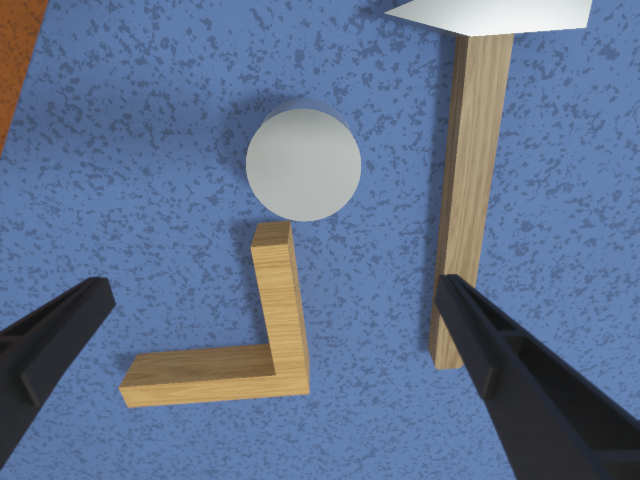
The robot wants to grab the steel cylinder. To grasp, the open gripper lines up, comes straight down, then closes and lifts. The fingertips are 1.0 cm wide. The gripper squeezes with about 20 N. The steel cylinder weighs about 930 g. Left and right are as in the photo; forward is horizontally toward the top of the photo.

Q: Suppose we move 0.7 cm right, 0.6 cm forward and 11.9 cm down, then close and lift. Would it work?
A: Yes.

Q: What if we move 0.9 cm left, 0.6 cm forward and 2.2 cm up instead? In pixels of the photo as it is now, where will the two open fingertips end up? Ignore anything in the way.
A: (19, 327) and (430, 322)

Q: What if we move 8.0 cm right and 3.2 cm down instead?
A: (376, 236) and (625, 234)

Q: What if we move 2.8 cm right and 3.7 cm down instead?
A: (235, 232) and (480, 230)

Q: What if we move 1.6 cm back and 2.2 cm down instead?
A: (154, 290) and (411, 288)

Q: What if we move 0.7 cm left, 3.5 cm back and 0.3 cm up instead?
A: (114, 384) and (401, 381)
